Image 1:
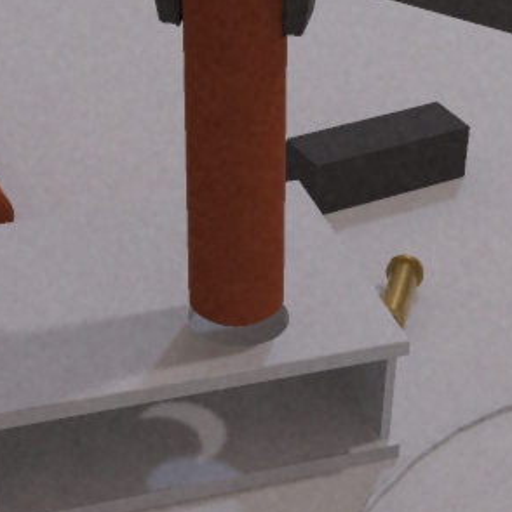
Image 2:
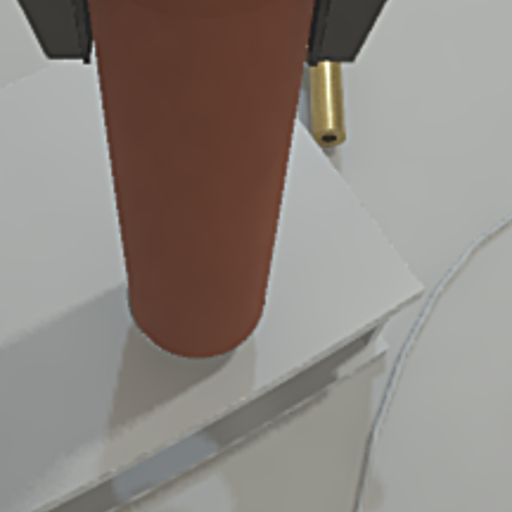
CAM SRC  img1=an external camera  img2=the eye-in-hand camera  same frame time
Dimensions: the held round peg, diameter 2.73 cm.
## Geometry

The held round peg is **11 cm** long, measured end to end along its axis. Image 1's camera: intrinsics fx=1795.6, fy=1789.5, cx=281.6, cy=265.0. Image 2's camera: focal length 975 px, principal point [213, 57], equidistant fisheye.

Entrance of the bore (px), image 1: [238, 316]
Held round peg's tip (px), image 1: [236, 303]
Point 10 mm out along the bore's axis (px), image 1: [239, 288]
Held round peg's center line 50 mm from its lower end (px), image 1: [235, 152]
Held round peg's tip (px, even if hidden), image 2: [197, 298]
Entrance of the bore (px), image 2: [196, 293]
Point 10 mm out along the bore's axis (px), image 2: [198, 274]
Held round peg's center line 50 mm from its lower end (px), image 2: [198, 180]
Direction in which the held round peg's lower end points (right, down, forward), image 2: [-0.02, 0.59, 0.81]
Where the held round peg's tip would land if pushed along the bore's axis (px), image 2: [196, 311]
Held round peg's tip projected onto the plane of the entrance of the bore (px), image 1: [235, 324]
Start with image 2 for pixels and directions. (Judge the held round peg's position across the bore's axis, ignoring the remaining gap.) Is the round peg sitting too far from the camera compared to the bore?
No
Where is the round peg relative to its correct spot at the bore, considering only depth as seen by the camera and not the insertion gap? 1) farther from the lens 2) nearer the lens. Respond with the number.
2
